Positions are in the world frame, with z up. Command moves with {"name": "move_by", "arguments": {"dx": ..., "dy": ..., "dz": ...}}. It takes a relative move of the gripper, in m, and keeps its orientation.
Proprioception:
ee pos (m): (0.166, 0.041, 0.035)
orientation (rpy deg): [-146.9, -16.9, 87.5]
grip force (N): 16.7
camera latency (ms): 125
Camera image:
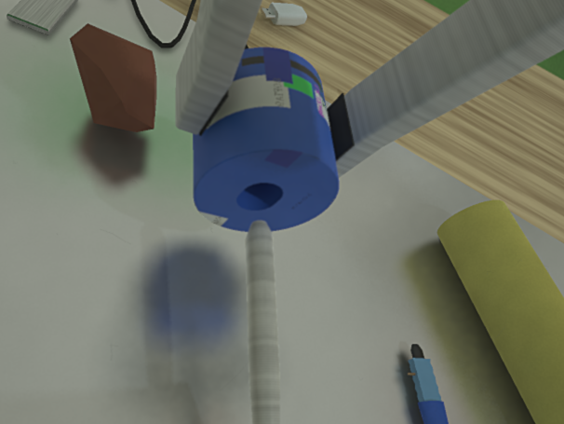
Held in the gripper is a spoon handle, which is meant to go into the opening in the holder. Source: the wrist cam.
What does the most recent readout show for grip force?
16.7 N
